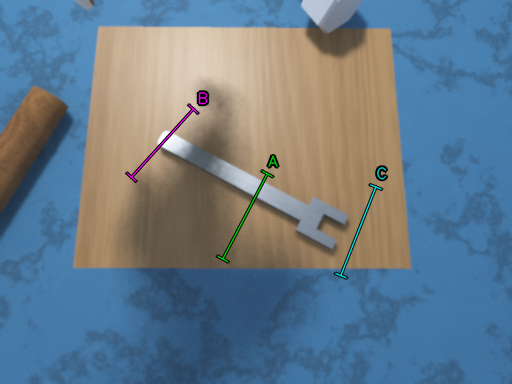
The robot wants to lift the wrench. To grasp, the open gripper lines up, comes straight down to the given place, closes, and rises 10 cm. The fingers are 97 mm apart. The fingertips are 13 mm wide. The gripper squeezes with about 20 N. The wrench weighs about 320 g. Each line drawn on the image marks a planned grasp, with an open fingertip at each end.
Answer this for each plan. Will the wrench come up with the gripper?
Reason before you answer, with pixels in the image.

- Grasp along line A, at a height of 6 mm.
Open fingertips: (222, 258) and (267, 173)
Way in: clear.
The fingers overlap it by 4 mm from their tips.
Width at the pads: 16 mm
Once gripped, the pads press on it head-on.
Weight: about 320 g
Center of mass: (256, 188), 3 mm horizontally from the middle of where it's gripped
The pads can hold that.
Answer: Yes
